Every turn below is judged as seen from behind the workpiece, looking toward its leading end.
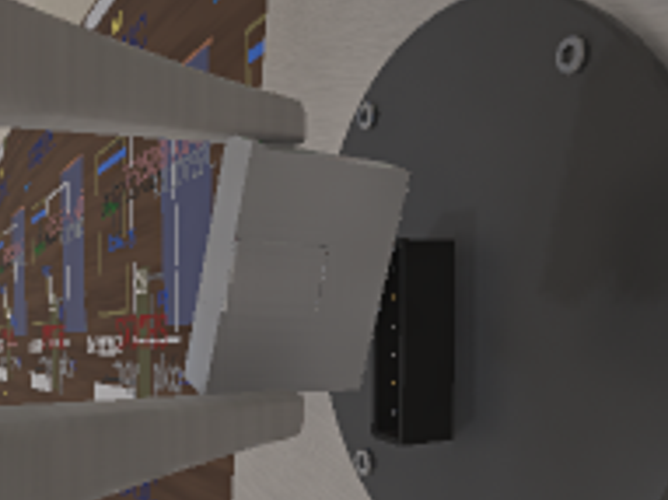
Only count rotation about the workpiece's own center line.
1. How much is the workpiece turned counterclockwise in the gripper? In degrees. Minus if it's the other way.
-17
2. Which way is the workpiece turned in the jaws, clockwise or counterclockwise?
Clockwise
